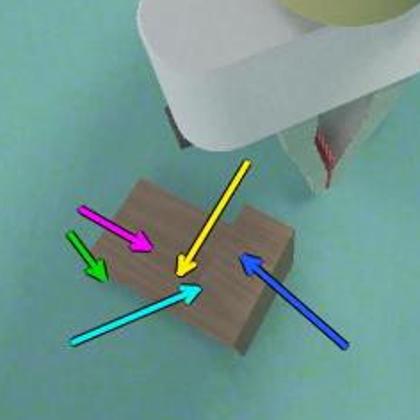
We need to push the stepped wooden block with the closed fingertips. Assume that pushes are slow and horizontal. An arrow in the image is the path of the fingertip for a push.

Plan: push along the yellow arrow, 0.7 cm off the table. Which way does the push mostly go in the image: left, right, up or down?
down

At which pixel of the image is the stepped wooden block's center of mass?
[220, 273]

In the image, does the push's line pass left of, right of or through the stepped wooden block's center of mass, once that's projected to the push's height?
Left of it

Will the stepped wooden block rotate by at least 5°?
Yes.
